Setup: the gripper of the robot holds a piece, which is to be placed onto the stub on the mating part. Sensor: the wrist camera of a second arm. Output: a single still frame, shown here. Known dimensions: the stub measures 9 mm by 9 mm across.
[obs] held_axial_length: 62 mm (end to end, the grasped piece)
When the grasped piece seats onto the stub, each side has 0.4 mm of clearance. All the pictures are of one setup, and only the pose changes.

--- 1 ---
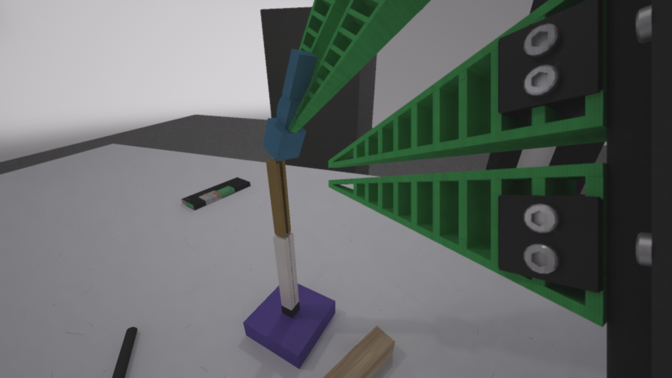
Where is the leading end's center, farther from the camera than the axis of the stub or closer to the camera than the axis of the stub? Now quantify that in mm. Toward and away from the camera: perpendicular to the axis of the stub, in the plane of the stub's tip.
Closer, 3.3 mm

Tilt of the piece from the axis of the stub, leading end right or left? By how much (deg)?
Left, 16 deg

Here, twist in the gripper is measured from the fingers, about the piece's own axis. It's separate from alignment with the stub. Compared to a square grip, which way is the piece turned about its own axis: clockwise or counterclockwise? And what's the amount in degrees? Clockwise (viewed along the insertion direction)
Counterclockwise, 11 deg

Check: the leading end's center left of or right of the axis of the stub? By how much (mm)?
Right, 3.9 mm

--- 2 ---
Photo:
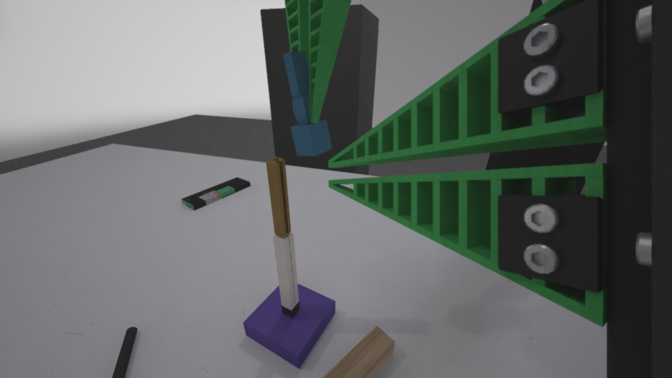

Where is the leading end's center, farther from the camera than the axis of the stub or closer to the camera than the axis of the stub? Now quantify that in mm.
Farther, 0.9 mm

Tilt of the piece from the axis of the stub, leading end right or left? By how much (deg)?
Right, 9 deg

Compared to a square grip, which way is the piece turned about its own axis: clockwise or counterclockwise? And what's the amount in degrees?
Counterclockwise, 19 deg

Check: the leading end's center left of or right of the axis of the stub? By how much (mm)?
Right, 26.7 mm

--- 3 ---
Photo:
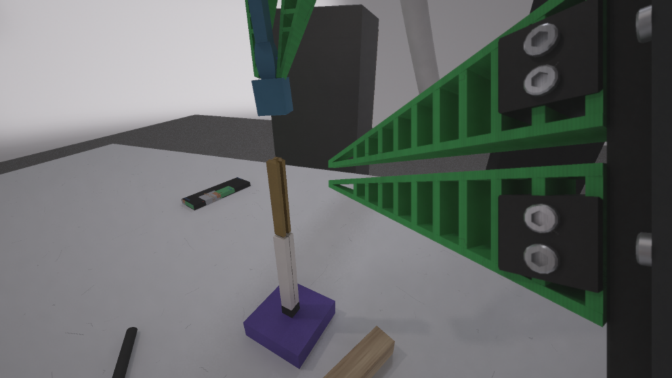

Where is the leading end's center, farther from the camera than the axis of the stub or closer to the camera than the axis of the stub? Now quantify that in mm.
Closer, 2.8 mm

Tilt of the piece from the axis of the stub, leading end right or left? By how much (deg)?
Right, 4 deg

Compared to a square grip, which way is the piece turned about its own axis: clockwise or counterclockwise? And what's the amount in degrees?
Counterclockwise, 25 deg

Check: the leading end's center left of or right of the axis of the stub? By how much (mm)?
Right, 3.5 mm

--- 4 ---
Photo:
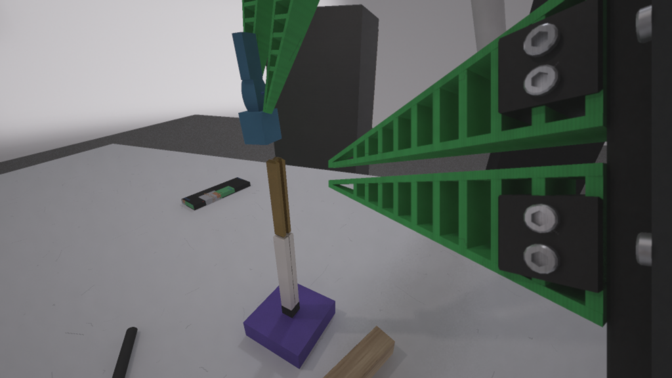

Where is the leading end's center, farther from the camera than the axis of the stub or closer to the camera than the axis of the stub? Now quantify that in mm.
Farther, 4.0 mm

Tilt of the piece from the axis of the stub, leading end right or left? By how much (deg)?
Right, 3 deg

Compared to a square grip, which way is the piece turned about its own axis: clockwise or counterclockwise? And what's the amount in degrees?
Counterclockwise, 23 deg

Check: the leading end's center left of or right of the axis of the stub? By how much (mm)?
Left, 6.2 mm
